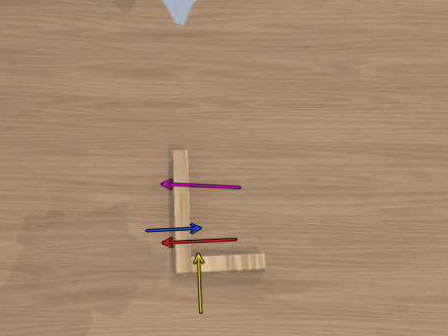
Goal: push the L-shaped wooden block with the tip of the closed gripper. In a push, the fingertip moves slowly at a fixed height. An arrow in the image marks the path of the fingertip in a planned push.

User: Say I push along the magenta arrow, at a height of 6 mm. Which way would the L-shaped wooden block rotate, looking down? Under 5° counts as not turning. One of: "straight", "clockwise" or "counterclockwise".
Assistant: counterclockwise
